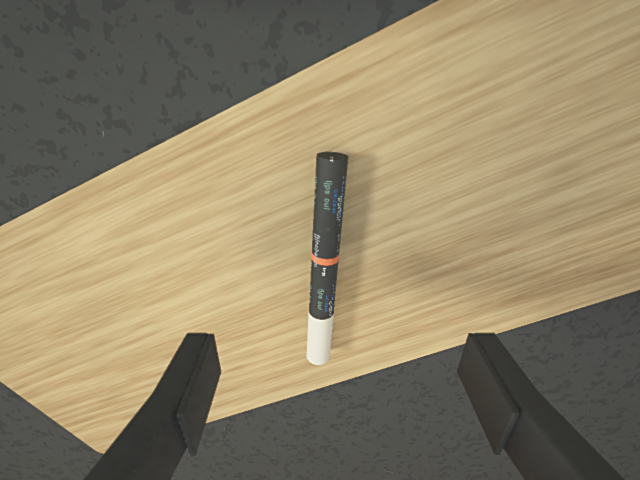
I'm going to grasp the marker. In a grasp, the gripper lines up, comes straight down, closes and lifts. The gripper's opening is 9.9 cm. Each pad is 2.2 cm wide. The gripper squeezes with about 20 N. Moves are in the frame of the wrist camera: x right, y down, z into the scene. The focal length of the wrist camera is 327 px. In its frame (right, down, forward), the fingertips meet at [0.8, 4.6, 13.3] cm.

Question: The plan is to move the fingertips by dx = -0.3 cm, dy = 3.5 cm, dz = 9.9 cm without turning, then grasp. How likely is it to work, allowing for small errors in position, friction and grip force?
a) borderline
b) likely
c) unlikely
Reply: b

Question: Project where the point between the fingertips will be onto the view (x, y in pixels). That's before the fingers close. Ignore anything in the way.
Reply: [327, 354]

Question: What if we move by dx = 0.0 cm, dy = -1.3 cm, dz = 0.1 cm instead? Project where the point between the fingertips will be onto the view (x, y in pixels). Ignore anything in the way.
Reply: [340, 318]

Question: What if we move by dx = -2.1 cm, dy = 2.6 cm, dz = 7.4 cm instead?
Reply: [300, 353]
